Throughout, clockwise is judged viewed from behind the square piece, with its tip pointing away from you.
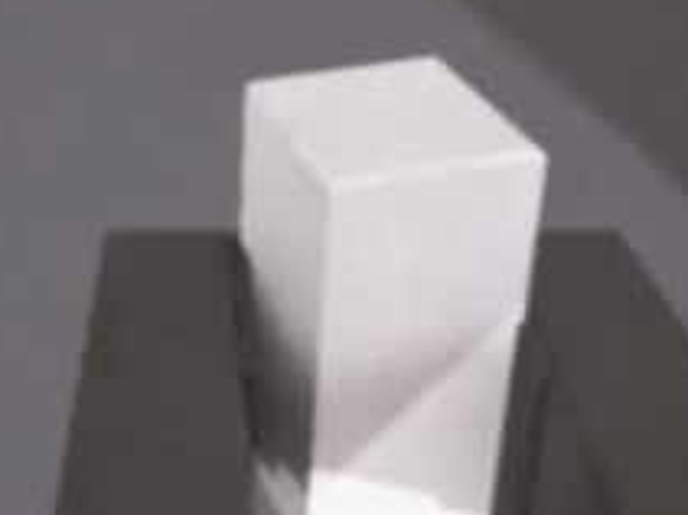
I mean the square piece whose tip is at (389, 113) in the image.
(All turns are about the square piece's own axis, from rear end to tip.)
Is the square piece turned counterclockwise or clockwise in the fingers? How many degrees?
16.8 degrees clockwise
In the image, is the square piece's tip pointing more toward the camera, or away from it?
toward
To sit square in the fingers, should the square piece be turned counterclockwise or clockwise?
counterclockwise
